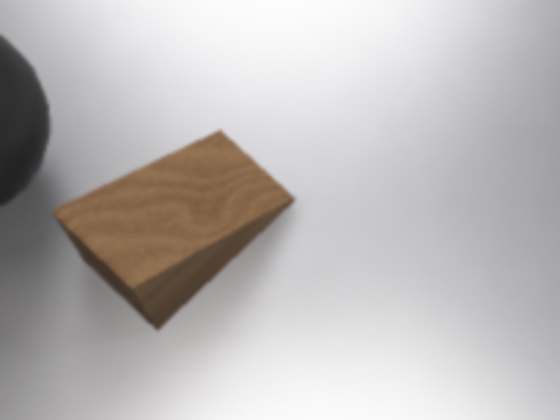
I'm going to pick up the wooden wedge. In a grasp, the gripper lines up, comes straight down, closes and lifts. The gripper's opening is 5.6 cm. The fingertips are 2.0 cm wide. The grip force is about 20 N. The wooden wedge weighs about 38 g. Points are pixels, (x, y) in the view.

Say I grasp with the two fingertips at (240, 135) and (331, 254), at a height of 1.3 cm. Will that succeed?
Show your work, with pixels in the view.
Way in: clear.
Between the pads: nothing. They close 0.2 cm short of it.
Answer: No
